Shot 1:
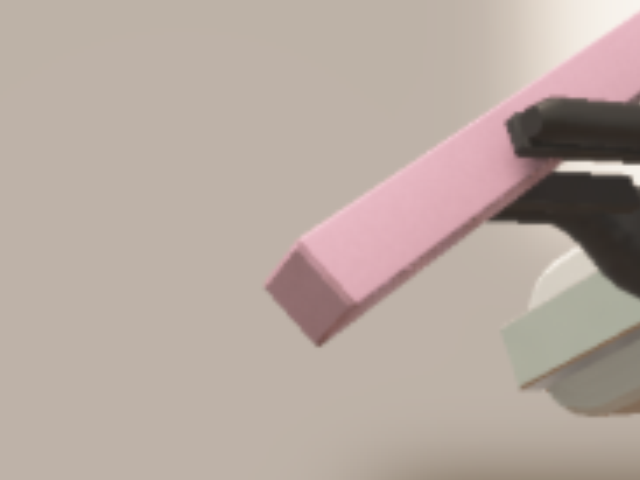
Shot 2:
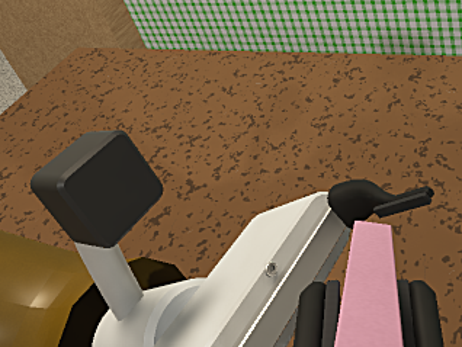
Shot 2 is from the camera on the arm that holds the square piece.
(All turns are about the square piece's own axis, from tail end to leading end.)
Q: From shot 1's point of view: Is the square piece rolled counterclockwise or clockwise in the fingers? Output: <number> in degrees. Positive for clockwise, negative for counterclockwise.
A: -8
